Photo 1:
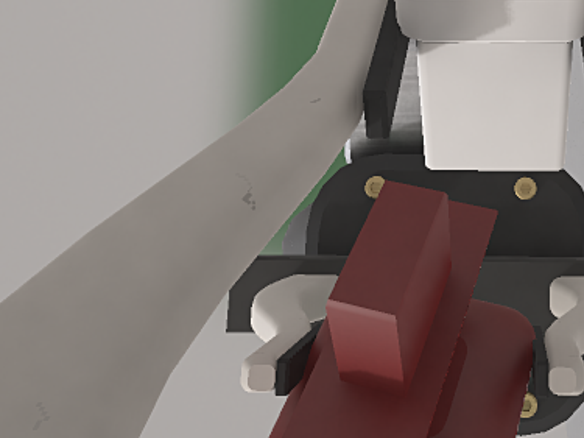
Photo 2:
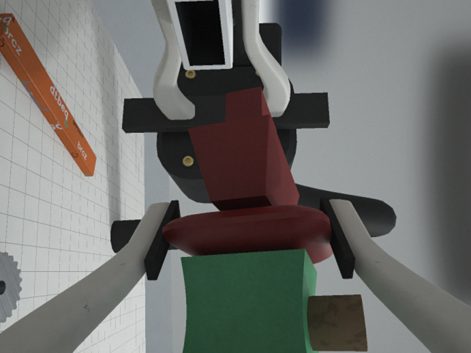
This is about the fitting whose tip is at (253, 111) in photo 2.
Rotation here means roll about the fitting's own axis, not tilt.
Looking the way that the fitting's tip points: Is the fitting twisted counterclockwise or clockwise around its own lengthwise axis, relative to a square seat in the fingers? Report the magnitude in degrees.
14 degrees counterclockwise
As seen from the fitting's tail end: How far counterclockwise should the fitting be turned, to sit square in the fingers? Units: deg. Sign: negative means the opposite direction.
-14
